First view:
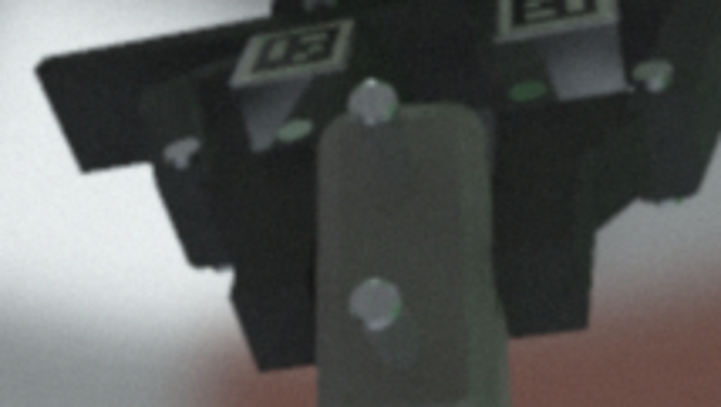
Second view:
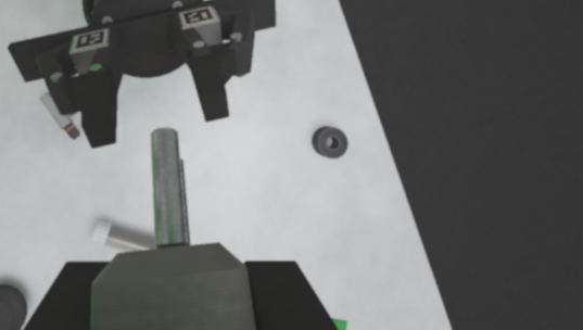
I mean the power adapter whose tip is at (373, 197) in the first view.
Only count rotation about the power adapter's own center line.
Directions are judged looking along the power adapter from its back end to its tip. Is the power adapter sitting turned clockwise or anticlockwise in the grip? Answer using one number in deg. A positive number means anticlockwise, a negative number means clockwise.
3
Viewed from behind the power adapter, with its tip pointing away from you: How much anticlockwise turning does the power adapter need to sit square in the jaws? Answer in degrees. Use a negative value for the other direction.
-3
